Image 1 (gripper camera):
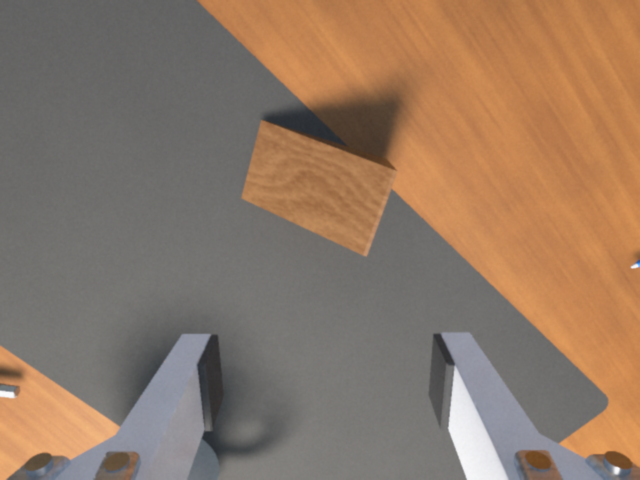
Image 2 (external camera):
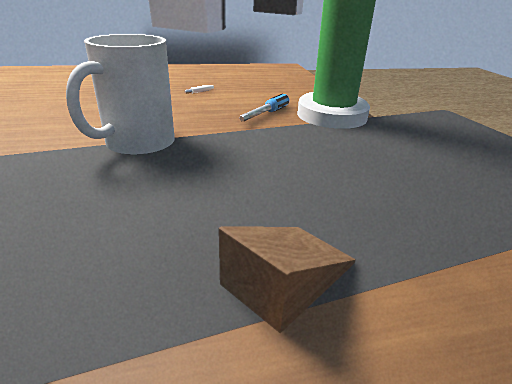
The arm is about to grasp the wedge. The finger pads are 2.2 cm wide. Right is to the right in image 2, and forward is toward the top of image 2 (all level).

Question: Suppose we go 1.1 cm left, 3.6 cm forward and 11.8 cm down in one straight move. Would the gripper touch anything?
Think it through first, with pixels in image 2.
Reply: Path of the gripper's tip: (242, 18) to (224, 203)
Height above the table: 13.8 cm to 1.9 cm
Nothing is in the way.
Answer: No.
